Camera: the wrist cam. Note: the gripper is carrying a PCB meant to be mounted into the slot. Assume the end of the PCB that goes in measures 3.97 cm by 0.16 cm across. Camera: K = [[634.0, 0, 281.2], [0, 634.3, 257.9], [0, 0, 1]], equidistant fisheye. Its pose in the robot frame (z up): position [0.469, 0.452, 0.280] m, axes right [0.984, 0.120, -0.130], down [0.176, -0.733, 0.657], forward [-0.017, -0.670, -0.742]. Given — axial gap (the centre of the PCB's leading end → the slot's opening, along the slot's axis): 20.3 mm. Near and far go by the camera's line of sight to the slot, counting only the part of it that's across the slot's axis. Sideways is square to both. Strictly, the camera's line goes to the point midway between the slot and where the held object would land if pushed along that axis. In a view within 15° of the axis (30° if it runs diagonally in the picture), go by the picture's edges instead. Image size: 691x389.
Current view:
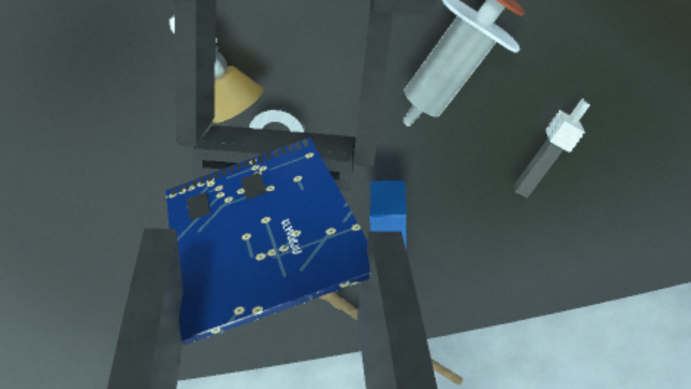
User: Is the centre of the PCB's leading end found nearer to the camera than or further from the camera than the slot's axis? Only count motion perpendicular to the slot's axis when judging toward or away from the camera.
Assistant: Nearer
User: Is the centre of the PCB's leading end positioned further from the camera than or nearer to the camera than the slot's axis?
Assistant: Nearer
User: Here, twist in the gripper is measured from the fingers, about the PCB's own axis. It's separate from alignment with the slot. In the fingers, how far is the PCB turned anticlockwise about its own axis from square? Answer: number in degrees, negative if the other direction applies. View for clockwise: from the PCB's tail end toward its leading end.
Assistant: +18
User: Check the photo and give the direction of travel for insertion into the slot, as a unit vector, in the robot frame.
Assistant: [0.05, -0.21, -0.98]
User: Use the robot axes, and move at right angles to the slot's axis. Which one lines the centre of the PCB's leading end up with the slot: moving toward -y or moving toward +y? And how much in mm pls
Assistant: -y, 7.4 mm
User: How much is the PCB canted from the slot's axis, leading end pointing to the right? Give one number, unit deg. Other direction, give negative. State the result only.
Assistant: -21
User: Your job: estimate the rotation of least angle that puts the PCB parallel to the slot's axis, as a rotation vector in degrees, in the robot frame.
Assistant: [-4, -20, 4]
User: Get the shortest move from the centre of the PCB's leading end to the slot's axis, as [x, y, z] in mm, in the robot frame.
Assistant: [6.0, -7.4, 1.9]
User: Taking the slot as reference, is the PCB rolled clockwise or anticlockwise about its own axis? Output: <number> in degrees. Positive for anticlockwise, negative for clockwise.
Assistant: +19
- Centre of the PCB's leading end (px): [238, 165]
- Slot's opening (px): [270, 169]
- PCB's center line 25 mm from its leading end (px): [254, 216]
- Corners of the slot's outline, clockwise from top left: [202, 160], [339, 171], [339, 179], [202, 167]
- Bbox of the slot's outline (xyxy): [202, 160, 339, 179]
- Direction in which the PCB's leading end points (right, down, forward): [-0.20, -0.58, 0.79]
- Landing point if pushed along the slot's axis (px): [253, 141]
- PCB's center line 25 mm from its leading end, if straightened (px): [214, 204]
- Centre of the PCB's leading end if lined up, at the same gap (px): [257, 196]
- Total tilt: 21°
